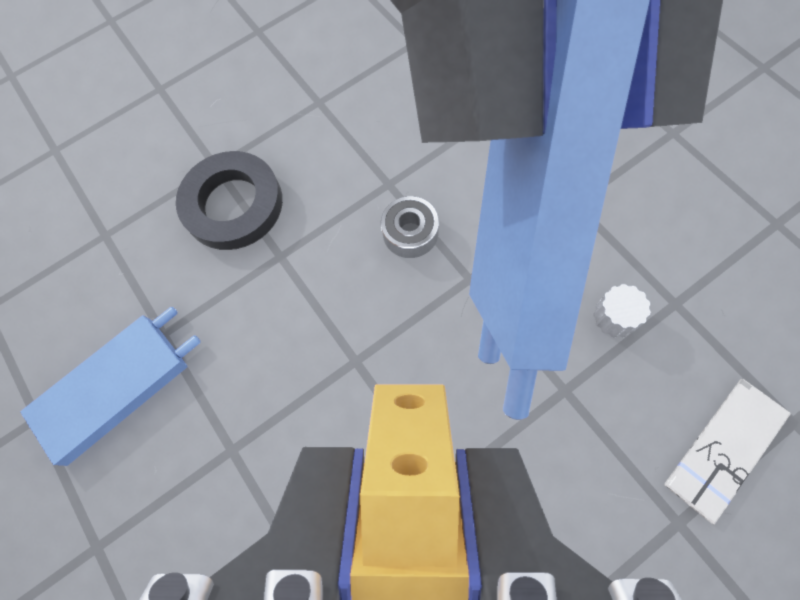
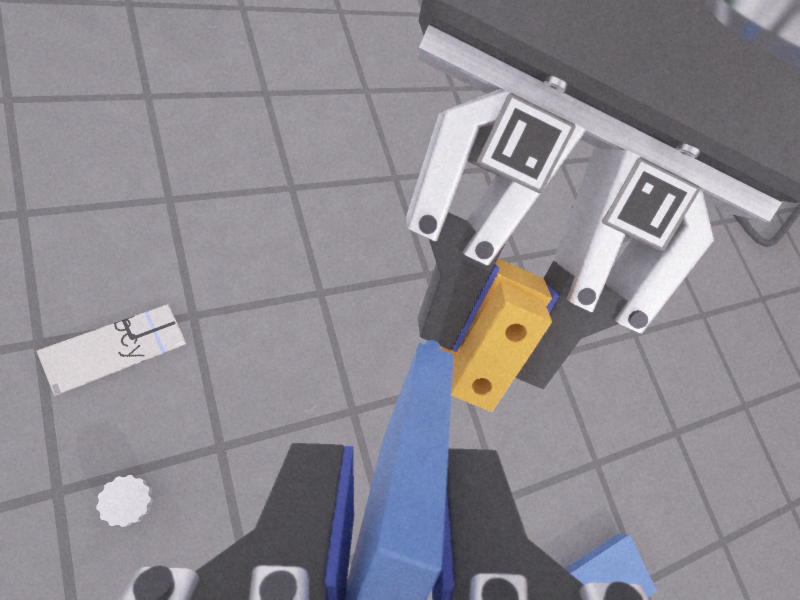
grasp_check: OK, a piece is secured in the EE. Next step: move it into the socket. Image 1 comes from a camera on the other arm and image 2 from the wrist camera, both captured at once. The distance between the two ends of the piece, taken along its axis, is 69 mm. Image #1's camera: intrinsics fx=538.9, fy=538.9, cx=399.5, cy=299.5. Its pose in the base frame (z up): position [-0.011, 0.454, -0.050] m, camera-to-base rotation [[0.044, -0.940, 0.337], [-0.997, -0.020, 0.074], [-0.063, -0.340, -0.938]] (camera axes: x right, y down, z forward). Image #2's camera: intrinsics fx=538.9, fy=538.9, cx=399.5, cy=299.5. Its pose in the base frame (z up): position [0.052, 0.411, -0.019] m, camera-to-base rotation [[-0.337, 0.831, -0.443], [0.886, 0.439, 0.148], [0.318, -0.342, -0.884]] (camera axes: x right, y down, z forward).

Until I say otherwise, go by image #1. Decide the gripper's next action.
Swing the piece's rear end 5° left and 3° farther from the camera, pivoting on its leading end. Roll it 7° clockwise, as seen from its rear end. Shift the piece 14 mm left and 13 mm closer to the camera. Then slide it straight in.

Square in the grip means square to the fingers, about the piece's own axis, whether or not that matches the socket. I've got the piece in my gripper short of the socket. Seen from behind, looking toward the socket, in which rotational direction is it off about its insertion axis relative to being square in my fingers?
Clockwise

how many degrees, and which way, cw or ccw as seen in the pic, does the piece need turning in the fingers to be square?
16° ccw

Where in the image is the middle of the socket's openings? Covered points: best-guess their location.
(409, 428)

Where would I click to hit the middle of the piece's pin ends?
(500, 385)

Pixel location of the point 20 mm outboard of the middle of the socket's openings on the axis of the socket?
(409, 304)

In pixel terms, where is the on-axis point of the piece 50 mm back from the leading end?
(556, 67)

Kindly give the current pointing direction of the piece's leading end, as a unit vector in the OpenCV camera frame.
[-0.08, 0.92, 0.38]

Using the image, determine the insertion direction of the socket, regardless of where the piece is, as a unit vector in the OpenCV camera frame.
[0.00, 0.95, 0.32]

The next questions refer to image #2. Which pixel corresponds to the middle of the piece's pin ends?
(420, 375)

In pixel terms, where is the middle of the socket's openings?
(498, 360)

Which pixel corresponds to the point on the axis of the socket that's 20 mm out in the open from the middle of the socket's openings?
(507, 411)

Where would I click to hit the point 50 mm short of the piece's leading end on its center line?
(395, 523)

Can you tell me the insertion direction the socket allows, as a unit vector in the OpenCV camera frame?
[0.07, -0.44, 0.90]

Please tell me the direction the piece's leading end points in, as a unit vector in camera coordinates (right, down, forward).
[0.12, -0.35, 0.93]

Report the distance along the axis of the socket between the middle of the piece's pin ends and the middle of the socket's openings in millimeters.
1 mm

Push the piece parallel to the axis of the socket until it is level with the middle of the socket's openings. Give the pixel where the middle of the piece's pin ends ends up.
(420, 372)

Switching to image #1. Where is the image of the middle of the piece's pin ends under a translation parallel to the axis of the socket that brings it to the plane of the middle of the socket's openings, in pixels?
(500, 392)
